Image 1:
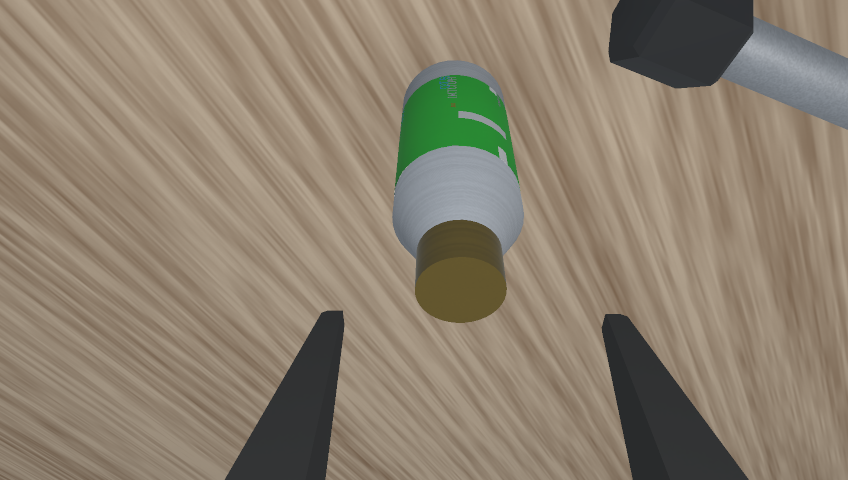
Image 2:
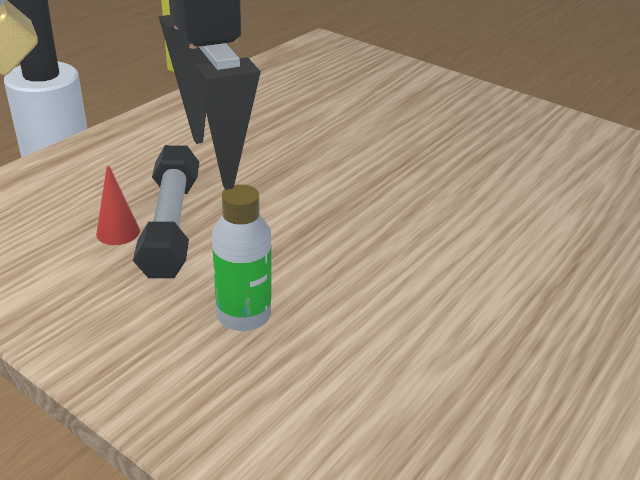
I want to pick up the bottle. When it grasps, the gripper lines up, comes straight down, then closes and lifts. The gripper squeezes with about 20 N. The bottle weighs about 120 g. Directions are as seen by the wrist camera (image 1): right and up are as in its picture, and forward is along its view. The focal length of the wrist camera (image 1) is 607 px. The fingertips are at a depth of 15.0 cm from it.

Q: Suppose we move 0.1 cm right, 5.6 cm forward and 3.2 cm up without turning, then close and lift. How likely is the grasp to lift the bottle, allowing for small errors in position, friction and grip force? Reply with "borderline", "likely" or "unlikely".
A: borderline

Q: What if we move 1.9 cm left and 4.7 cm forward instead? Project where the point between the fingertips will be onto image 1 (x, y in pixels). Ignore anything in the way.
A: (401, 300)

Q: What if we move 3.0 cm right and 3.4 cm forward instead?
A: (564, 304)

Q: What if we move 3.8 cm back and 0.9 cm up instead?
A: (489, 296)

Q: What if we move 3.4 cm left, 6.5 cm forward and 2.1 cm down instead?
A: (363, 354)

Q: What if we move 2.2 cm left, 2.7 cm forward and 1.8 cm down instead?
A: (390, 368)

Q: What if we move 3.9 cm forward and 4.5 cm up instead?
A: (463, 157)

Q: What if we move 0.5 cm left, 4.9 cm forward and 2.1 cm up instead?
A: (445, 234)

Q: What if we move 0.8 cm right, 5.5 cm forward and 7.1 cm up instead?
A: (483, 86)
